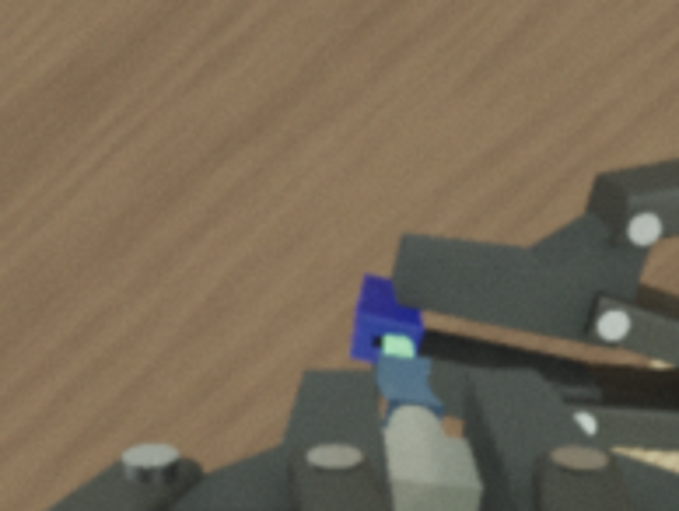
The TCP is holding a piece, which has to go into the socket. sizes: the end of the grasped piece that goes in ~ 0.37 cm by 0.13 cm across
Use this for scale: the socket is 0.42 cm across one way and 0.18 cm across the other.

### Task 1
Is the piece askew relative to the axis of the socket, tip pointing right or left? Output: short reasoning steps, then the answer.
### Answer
Tip at (395, 341)
50 mm back along its center line: (428, 490)
If it were straight, that would be at (397, 494)
The difference has a component of 31.2 px right
At about 9.84 px/mm, that's 31.2 / 9.84 = 3.2 mm
Its tail end leans asin(3.2 / 50) = 4° that way, so its tip points left
Final answer: Left
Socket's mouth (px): (386, 343)
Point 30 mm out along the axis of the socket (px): (384, 422)
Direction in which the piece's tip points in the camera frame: [0.00, -0.32, 0.95]
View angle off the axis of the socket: 18°
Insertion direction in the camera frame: [0.07, -0.32, 0.94]
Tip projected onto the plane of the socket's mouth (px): (395, 340)
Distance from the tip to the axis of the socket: 1.5 mm
